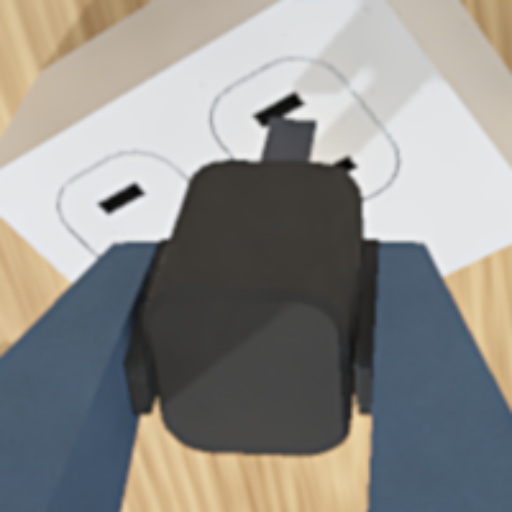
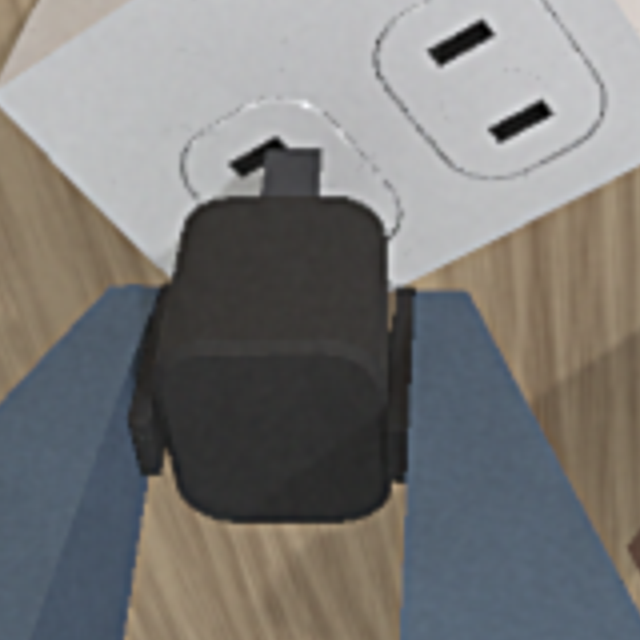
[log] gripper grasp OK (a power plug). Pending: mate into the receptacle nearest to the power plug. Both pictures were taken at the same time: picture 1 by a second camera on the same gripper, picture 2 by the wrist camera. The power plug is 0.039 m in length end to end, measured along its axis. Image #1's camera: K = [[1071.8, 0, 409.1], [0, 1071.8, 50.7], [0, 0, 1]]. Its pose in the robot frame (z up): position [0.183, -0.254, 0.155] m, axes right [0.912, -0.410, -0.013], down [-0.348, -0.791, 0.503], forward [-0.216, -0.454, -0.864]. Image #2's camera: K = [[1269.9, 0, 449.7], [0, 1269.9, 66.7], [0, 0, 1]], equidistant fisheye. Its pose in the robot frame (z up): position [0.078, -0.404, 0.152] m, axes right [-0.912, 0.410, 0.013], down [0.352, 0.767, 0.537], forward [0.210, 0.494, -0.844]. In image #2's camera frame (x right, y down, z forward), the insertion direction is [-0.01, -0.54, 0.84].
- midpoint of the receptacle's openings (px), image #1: (305, 141)
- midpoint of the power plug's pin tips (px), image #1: (296, 158)
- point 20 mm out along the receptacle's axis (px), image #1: (290, 235)
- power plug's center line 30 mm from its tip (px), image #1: (262, 318)
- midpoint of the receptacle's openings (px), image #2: (291, 193)
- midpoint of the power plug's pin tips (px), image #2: (298, 196)
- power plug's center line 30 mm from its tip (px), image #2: (281, 376)
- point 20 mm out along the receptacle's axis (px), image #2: (275, 307)
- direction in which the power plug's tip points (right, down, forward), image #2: [-0.04, -0.52, 0.86]
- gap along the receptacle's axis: 2 mm
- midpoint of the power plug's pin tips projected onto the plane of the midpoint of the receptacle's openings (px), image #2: (299, 184)
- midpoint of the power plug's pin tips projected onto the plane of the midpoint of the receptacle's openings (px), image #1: (298, 149)

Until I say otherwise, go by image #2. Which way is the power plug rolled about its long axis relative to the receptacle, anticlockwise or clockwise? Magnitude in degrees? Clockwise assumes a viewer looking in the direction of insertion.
clockwise, 33°

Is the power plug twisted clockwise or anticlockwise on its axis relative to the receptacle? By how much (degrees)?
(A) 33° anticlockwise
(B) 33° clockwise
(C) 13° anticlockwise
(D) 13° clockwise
B

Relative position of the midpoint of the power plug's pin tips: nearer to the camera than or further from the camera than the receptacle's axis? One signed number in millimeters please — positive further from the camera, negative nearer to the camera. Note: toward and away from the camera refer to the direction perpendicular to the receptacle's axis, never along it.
-1

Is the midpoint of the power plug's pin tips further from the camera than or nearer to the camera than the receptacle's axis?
nearer

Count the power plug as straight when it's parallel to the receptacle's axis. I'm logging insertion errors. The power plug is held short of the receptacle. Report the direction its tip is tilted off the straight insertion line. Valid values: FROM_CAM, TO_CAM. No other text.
FROM_CAM

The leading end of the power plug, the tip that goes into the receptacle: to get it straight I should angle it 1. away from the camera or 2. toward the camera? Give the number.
2

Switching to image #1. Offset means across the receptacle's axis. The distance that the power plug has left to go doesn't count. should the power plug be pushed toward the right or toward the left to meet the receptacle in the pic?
toward the right

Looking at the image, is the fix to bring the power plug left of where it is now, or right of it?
The fix is to bring it right.

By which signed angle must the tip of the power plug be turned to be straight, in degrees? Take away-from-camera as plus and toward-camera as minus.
+2°
